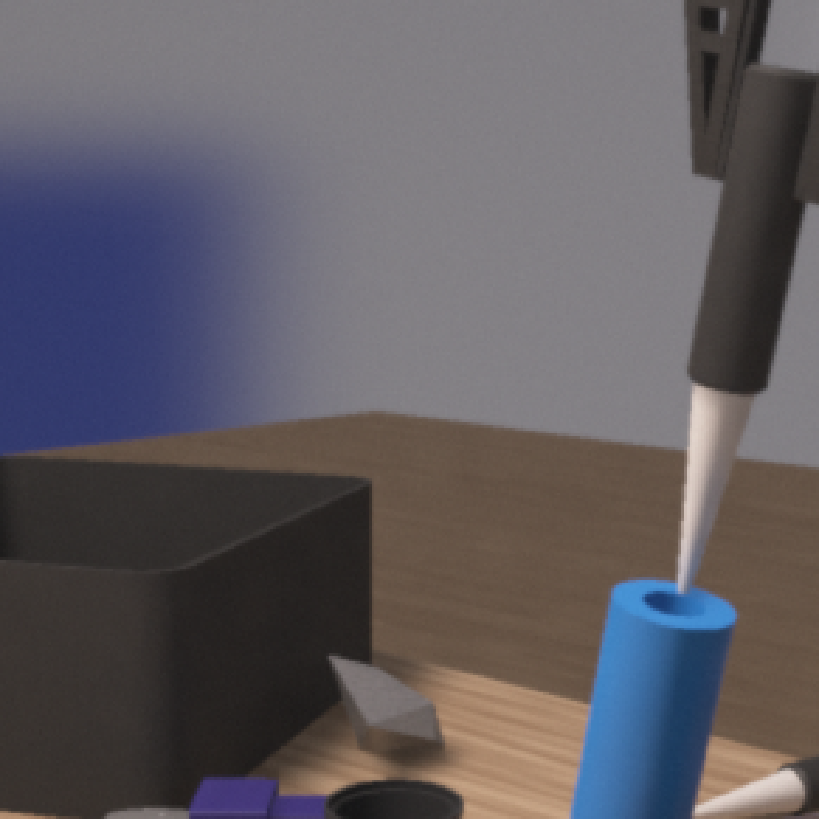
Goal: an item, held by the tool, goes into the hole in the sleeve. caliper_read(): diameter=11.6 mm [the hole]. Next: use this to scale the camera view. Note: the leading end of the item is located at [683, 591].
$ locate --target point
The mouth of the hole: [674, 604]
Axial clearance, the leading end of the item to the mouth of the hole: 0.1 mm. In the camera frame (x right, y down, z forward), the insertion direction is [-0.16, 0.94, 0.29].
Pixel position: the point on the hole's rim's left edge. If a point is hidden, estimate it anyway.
[641, 597]
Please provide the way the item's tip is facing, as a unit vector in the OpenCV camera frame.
[-0.16, 0.94, 0.29]
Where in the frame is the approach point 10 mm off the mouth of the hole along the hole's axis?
[684, 551]
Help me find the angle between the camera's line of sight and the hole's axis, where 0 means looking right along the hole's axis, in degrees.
70
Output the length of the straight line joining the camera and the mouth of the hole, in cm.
28.8 cm
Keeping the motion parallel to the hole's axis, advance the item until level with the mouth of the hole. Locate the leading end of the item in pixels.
[683, 592]
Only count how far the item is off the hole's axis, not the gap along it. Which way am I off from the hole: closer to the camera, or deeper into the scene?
Deeper into the scene.
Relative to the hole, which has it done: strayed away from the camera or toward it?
away
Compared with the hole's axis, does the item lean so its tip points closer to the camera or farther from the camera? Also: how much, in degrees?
0 degrees
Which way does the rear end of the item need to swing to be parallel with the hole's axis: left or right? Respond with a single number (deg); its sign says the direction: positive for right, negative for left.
0
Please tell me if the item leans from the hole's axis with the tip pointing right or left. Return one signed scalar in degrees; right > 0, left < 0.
0
